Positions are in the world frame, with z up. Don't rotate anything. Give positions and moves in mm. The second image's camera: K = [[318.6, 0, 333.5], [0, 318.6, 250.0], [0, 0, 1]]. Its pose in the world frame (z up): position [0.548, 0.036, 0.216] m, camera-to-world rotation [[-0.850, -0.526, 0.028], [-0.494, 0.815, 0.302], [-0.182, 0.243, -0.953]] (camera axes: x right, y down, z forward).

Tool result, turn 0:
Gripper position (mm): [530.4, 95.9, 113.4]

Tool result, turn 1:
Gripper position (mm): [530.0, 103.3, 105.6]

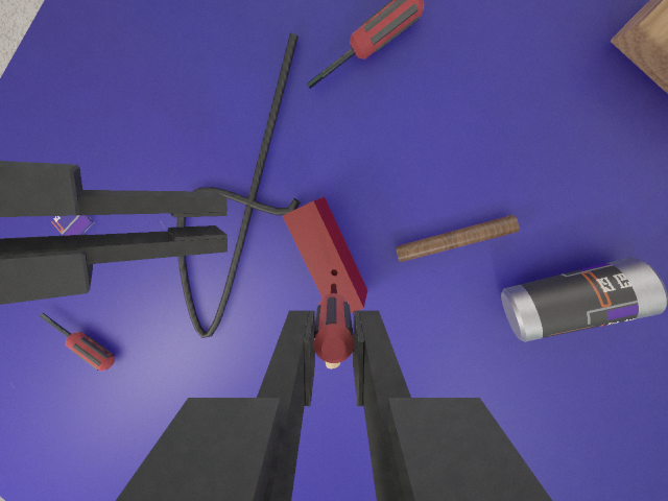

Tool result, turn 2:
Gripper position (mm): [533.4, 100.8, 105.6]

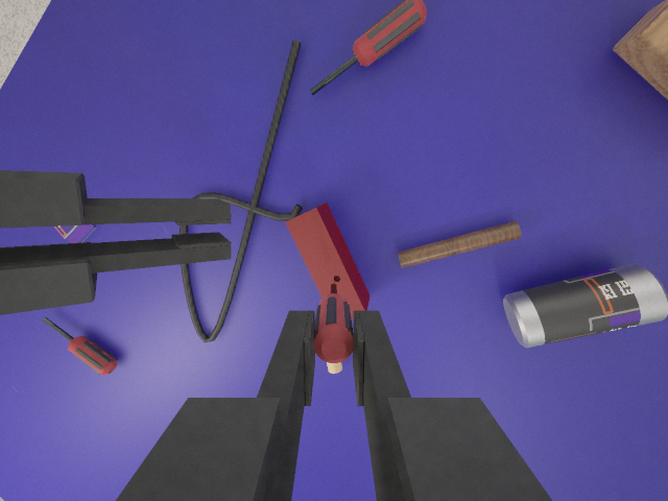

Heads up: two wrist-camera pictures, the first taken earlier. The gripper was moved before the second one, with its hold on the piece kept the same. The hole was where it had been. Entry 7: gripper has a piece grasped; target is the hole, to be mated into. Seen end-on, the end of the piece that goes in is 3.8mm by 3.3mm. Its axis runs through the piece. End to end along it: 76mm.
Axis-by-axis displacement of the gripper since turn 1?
[3.4, -2.5, 0.0]
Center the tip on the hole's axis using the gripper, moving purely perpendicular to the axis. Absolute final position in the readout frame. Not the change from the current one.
[533.8, 100.2, 105.6]
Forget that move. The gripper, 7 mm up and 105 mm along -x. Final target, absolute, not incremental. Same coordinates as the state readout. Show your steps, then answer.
Now at [533.4, 100.8, 105.6]
Move by [-105.0, 0.0, 7.0]
x: 533.4 - 105.0 = 428.4
y: 100.8 + 0.0 = 100.8
z: 105.6 + 7.0 = 112.6
Final answer: [428.4, 100.8, 112.6]
